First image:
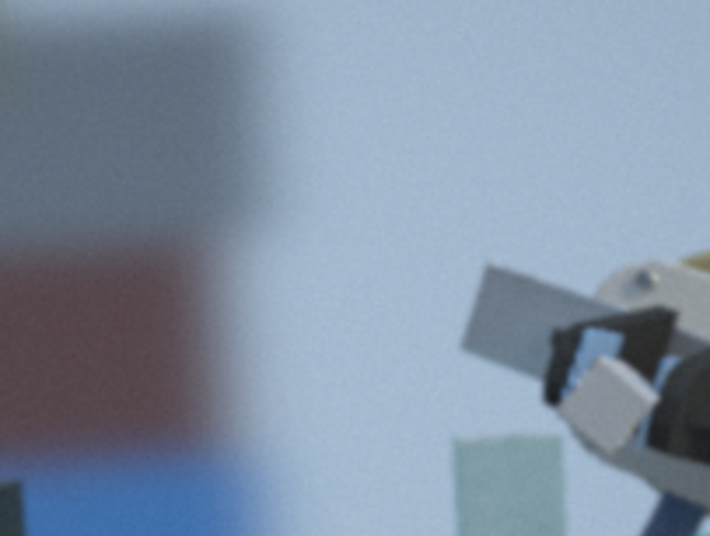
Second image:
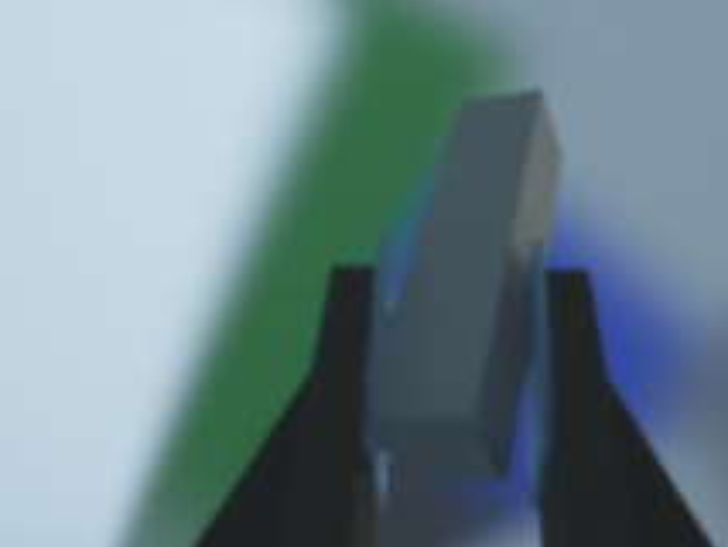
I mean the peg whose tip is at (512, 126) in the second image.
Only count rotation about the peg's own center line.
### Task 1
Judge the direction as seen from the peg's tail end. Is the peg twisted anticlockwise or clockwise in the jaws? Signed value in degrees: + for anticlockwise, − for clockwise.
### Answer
18
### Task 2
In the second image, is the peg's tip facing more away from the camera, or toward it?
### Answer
away
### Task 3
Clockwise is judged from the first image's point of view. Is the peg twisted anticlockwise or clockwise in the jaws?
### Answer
clockwise
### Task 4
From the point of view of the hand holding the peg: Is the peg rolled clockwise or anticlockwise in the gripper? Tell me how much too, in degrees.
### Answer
18° anticlockwise
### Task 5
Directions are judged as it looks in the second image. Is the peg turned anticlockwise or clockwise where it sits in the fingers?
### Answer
anticlockwise
